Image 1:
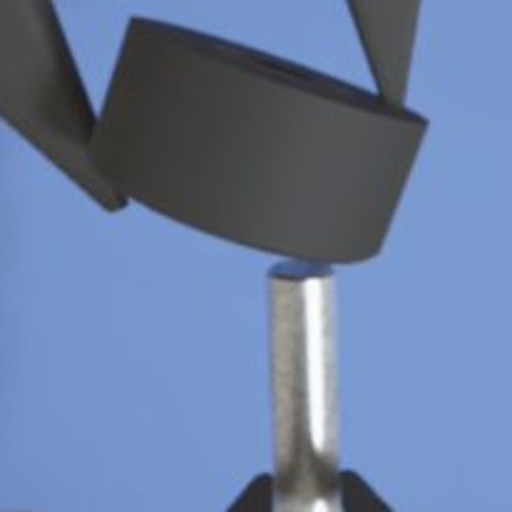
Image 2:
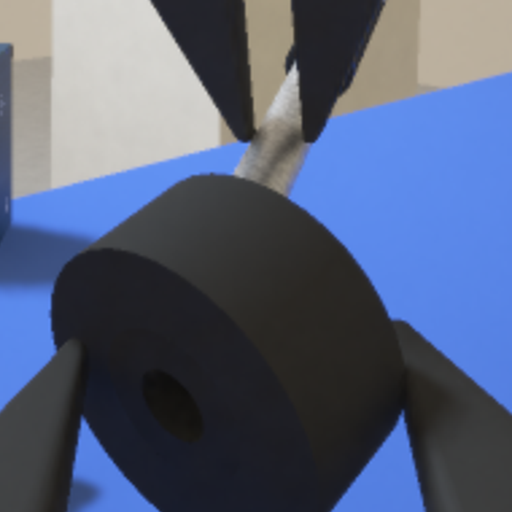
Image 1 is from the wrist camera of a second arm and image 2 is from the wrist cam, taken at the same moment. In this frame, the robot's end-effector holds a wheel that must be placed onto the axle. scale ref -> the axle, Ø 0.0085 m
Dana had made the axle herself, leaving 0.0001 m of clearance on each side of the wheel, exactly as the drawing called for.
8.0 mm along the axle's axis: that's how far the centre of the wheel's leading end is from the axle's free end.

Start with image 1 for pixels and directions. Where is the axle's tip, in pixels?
[300, 266]
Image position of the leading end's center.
[235, 201]
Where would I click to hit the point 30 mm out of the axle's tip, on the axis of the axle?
[292, 17]
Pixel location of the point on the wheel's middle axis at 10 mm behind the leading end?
[261, 125]
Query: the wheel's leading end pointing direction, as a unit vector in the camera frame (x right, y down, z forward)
[-0.33, 0.93, 0.17]
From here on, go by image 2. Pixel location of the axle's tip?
[225, 256]
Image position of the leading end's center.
[268, 312]
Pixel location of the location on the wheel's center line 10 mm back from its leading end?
[215, 364]
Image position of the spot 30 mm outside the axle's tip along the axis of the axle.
[134, 438]
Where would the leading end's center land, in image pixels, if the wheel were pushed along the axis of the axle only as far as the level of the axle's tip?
[285, 270]
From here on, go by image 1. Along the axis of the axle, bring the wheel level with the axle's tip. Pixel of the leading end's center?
[237, 265]
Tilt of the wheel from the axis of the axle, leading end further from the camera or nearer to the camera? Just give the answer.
Further
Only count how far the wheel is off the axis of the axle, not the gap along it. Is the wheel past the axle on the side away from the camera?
Yes
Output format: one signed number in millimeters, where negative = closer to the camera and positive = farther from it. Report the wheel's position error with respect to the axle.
2
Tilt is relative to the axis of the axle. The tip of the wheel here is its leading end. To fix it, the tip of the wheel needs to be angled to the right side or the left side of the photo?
It needs to be angled to the right side.
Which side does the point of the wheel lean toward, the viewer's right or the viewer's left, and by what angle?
The viewer's left, 21°
